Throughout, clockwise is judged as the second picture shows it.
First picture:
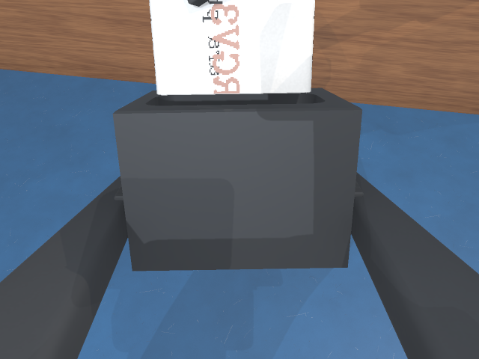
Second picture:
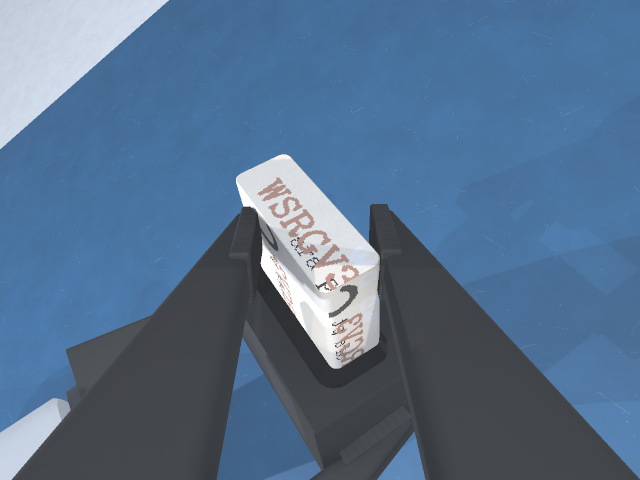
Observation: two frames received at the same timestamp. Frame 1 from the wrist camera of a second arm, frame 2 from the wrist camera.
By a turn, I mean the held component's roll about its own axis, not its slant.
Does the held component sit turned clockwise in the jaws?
No
